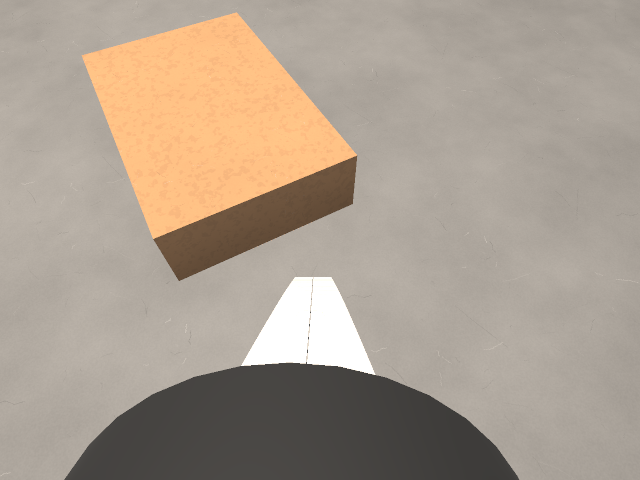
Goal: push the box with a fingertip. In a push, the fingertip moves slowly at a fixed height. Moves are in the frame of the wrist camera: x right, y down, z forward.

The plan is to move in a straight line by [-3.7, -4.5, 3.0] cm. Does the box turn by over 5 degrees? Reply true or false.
false
